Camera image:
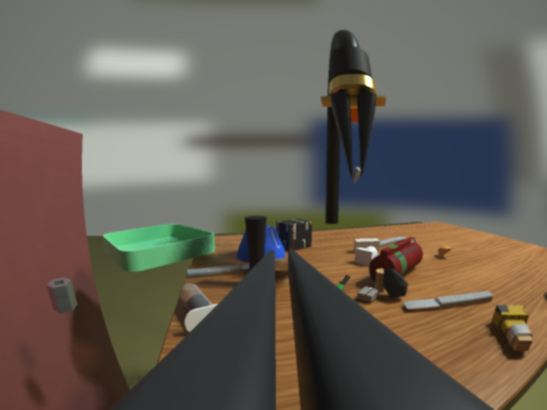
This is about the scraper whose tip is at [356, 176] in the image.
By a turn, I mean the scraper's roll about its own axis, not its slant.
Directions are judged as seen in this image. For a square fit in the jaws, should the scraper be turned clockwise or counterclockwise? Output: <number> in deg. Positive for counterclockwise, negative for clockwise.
16
